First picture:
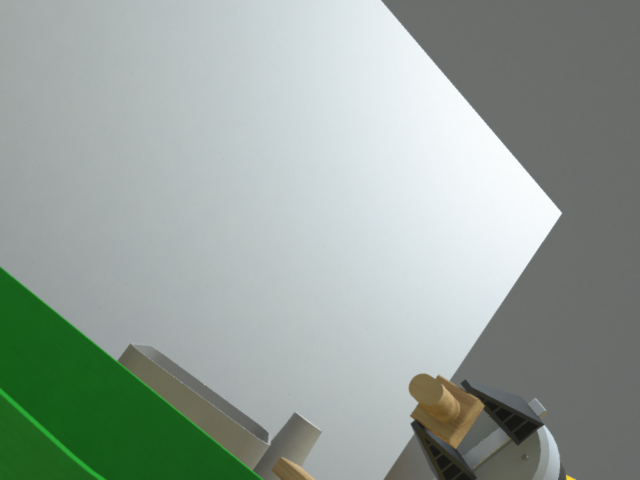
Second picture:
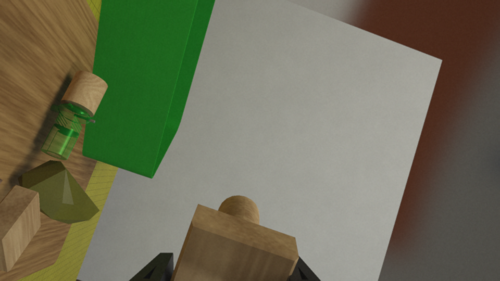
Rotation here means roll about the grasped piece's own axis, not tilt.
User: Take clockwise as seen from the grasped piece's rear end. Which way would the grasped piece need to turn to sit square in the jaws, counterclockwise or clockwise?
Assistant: counterclockwise

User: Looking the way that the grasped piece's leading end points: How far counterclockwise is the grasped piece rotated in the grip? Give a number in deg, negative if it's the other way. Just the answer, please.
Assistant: -19
